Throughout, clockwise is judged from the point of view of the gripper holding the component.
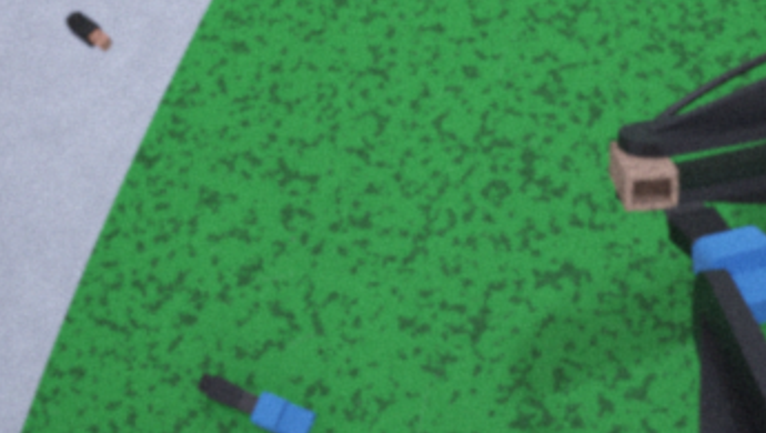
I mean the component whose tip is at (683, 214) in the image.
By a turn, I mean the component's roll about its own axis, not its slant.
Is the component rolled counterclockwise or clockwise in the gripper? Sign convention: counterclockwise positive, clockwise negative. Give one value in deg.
7
